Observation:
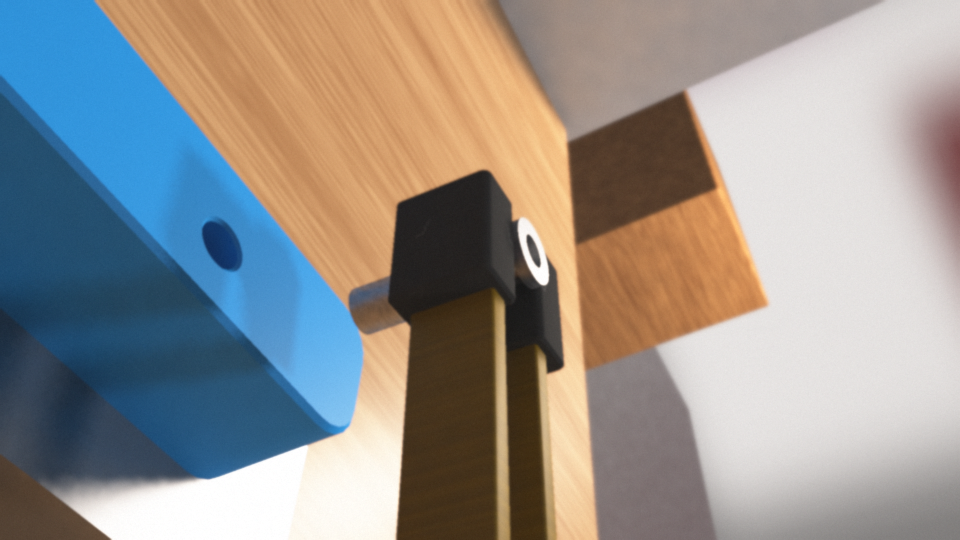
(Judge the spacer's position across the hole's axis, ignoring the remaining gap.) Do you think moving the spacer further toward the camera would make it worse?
No
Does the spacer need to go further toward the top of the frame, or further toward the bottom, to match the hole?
Further toward the top
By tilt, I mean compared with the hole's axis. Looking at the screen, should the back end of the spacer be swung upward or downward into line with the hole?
upward
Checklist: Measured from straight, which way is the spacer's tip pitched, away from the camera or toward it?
The tip is pitched 2° away from the camera.
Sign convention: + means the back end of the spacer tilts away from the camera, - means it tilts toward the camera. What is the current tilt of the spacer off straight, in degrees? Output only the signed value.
-2
